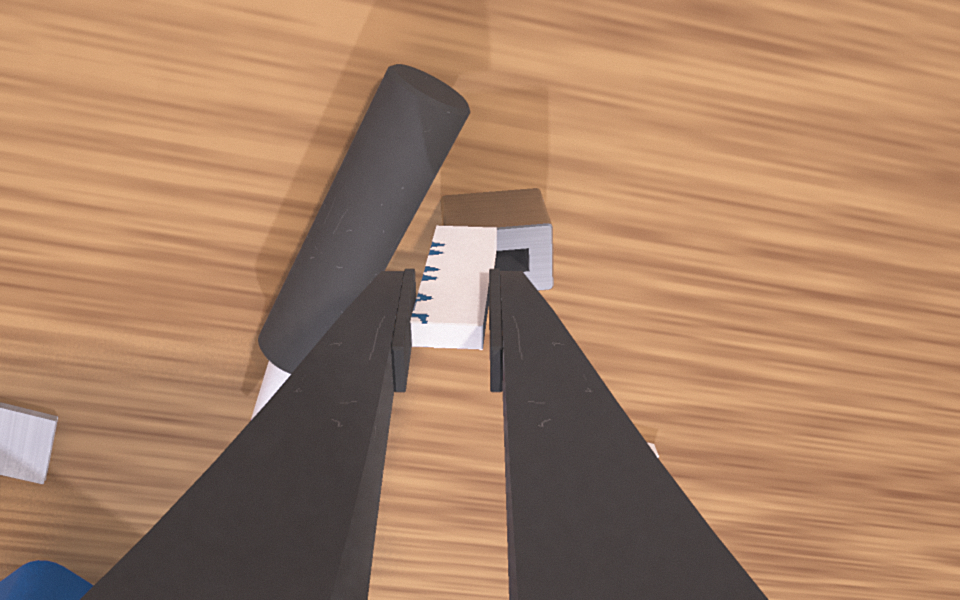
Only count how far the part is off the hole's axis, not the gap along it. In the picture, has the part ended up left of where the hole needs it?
Yes
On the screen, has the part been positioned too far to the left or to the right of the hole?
It has been positioned too far to the left.
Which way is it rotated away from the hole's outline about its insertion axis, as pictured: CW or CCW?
CW
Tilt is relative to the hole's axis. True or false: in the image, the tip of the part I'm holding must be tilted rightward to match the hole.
False
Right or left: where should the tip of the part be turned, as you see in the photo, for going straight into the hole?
left
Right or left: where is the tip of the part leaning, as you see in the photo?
right
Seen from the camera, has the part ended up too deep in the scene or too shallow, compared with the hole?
Too shallow
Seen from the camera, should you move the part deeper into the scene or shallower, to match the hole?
Deeper
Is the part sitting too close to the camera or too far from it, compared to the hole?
Too close
